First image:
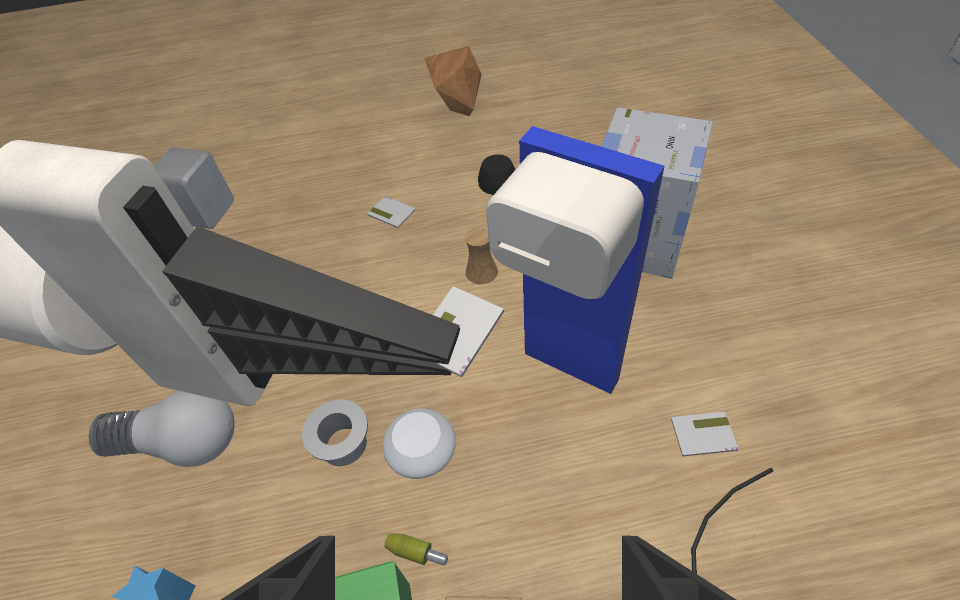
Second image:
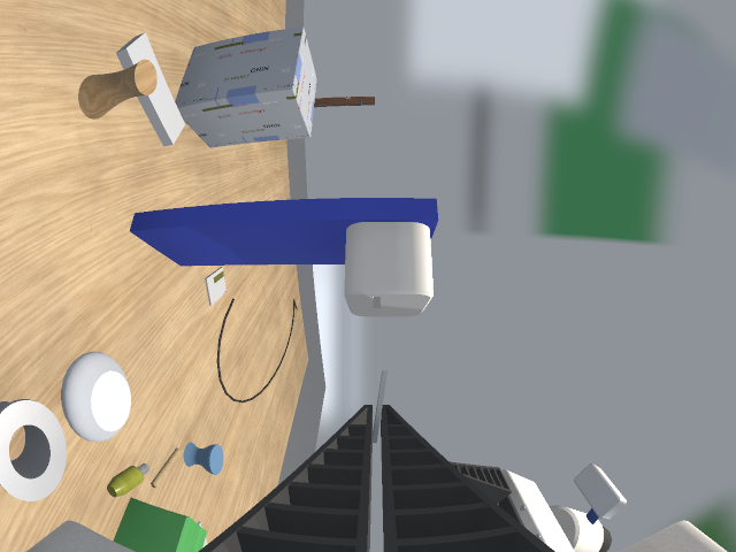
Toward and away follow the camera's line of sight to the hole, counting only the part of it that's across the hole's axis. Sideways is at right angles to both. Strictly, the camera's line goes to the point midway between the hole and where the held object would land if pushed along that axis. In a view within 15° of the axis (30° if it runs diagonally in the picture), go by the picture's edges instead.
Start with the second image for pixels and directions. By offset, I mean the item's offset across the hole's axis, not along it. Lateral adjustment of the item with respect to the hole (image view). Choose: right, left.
Left
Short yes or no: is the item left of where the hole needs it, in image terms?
No
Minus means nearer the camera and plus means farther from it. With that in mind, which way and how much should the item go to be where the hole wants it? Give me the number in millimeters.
+2.1 mm
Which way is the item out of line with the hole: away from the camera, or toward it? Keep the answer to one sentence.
It is out of line toward the camera.
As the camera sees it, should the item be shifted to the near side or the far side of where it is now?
the far side
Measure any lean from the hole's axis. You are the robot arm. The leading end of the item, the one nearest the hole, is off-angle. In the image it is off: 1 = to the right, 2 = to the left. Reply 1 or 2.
1
